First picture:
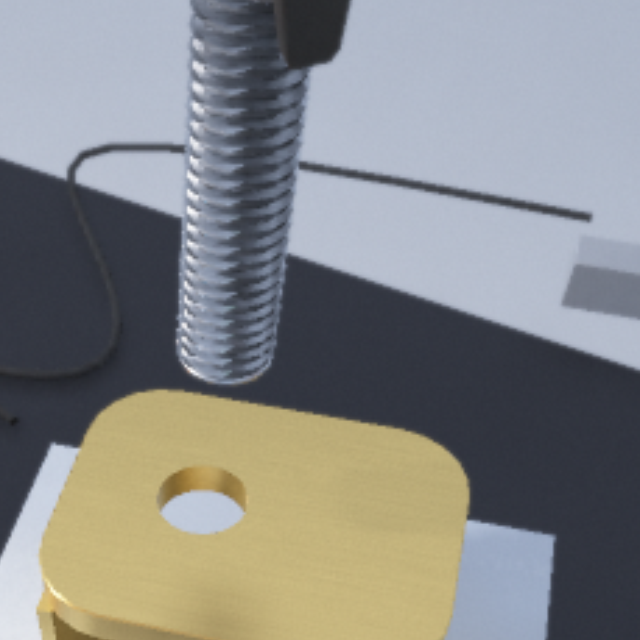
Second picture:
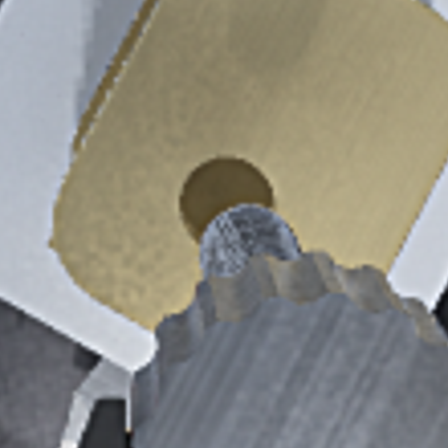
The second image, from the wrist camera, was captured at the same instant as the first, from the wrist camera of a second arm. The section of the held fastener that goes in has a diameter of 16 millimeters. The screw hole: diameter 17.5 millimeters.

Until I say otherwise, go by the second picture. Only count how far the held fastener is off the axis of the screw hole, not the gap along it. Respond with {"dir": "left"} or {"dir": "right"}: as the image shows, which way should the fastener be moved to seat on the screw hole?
{"dir": "left"}

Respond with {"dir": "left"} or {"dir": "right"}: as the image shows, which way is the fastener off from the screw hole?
{"dir": "right"}

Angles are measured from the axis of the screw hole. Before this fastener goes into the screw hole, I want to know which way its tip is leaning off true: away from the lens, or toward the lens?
Away from the lens

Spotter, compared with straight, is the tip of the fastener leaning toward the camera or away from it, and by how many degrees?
Away from the camera, 2°

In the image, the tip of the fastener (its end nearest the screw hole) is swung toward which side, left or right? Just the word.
left

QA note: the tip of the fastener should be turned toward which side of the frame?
Right

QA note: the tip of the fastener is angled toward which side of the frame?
Left

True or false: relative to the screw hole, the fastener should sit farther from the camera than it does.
True

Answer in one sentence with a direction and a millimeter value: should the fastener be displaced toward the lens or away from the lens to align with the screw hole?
It should be displaced 2.6 mm away from the lens.

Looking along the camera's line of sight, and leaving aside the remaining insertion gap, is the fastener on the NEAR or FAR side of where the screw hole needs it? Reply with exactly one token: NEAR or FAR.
NEAR
